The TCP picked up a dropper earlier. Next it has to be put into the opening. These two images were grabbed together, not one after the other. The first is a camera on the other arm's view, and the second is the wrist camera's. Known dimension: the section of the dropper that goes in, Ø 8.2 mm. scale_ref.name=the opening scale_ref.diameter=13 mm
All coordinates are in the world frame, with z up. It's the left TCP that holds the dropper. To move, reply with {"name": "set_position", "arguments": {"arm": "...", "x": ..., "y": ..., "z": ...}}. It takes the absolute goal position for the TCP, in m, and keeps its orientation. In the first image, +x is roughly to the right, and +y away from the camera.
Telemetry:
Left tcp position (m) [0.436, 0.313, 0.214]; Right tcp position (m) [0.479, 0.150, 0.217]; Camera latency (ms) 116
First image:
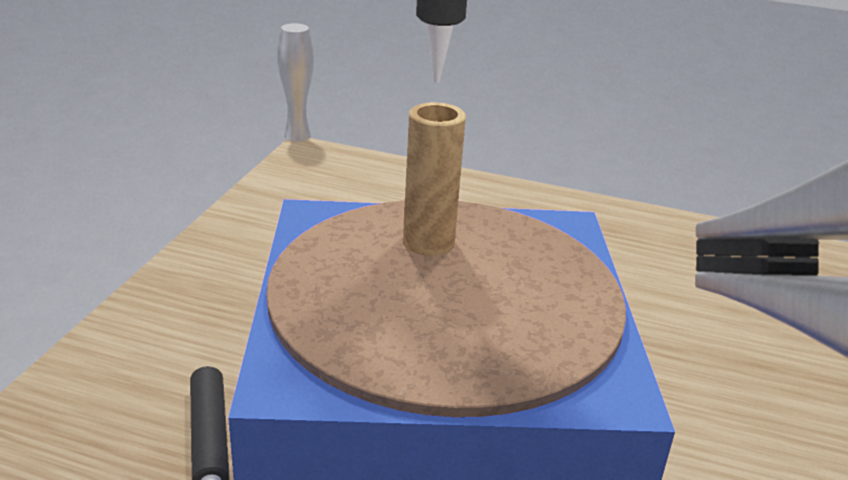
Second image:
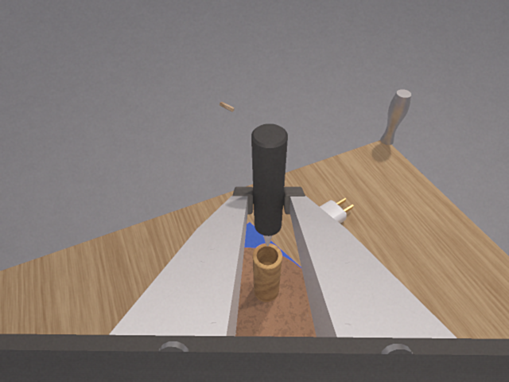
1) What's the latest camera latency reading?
116 ms
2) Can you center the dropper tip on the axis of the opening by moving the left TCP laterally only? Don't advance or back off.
{"name": "set_position", "arguments": {"arm": "left", "x": 0.437, "y": 0.312, "z": 0.214}}
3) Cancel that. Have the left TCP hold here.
{"name": "set_position", "arguments": {"arm": "left", "x": 0.436, "y": 0.313, "z": 0.214}}
